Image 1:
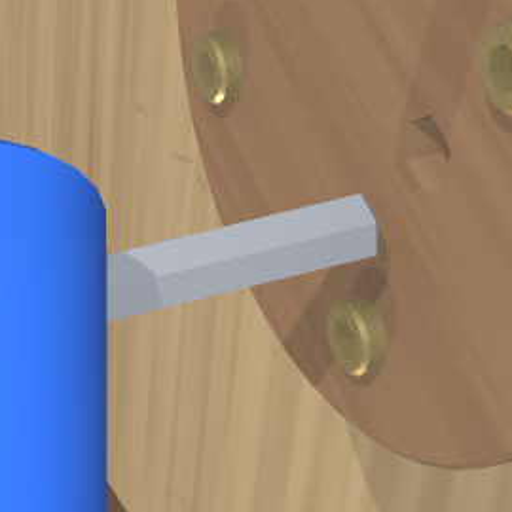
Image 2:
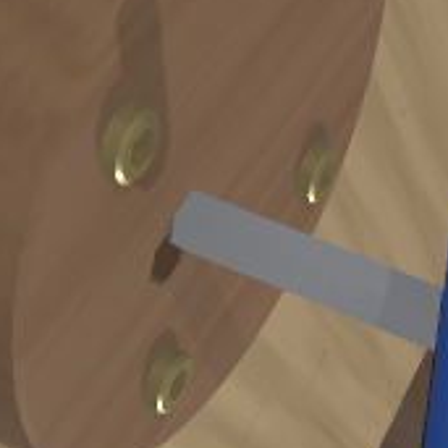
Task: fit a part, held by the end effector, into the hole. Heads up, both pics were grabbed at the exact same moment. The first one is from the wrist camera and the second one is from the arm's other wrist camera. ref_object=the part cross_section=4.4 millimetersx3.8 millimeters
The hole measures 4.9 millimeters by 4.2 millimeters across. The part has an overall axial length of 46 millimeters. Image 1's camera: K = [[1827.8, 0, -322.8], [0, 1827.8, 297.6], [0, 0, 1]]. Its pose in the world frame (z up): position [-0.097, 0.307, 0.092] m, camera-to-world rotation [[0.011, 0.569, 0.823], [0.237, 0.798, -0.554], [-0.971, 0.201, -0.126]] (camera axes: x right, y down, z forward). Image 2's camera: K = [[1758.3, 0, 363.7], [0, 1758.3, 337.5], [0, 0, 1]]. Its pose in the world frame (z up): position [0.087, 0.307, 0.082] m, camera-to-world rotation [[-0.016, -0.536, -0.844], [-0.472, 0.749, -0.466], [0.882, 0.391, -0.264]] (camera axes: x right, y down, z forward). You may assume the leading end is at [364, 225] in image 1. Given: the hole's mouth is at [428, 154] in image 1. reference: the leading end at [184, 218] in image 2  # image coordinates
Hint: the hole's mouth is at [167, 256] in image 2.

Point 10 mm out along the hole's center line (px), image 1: [267, 187]
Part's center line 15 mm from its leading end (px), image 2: [382, 297]
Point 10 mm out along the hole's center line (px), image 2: [292, 311]
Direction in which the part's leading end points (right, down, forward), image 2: [-0.88, -0.36, 0.31]
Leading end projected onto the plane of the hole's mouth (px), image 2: [157, 206]
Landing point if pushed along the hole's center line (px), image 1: [396, 218]
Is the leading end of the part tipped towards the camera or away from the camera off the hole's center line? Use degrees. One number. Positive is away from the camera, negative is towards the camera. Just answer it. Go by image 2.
3
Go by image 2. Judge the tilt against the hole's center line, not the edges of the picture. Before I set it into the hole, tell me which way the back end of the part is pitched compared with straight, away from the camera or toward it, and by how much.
Toward the camera by 3°
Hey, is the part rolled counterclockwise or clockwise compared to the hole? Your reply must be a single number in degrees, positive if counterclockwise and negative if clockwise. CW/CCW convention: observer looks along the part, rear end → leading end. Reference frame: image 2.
0
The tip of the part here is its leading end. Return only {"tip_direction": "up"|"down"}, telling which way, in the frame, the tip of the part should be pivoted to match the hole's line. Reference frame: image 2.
{"tip_direction": "up"}
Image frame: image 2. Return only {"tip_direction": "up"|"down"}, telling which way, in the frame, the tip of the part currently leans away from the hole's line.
{"tip_direction": "down"}
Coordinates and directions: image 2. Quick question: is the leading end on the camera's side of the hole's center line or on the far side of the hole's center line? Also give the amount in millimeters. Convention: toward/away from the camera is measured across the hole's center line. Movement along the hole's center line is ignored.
Camera's side, 5 mm
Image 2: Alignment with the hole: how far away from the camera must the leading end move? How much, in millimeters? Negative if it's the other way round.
5
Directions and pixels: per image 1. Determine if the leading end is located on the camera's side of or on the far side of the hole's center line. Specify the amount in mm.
Far side, 5 mm
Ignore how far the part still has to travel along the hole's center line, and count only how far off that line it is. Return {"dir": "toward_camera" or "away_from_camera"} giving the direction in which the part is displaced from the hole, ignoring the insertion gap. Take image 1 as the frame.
{"dir": "away_from_camera"}
